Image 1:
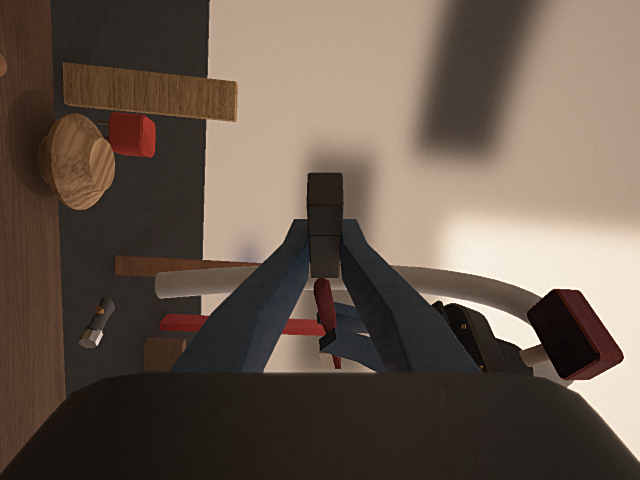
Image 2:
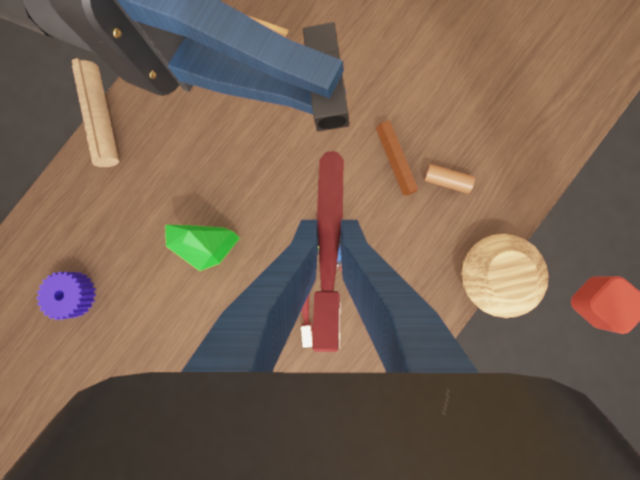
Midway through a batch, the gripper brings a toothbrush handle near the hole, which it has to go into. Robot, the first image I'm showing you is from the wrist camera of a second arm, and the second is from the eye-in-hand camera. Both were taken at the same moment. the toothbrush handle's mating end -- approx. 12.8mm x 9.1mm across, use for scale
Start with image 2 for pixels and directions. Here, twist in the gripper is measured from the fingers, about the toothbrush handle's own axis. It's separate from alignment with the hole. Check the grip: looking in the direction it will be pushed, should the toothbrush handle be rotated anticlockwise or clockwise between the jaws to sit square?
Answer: It should be rotated clockwise between the jaws.

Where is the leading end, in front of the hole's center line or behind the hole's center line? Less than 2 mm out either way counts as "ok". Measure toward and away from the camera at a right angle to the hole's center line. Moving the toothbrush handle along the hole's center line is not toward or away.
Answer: behind

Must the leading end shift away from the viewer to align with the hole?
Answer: no

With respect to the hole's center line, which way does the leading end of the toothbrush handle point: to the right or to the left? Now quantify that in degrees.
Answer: right, 8 degrees

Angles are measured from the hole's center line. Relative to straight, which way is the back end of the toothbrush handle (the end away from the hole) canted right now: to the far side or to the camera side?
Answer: Camera side

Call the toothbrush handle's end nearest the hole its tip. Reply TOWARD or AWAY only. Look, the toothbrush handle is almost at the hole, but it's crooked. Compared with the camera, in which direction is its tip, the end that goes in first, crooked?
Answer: AWAY
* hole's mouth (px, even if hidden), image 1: [325, 263]
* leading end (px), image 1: [320, 283]
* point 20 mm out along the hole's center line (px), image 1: [325, 282]
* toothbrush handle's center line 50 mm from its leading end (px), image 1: [331, 329]
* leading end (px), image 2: [331, 154]
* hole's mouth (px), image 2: [332, 122]
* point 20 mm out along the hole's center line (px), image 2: [336, 157]
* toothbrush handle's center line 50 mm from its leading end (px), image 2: [328, 245]
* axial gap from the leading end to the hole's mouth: 16.4 mm
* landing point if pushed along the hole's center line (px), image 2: [327, 125]
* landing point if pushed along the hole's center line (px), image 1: [320, 267]
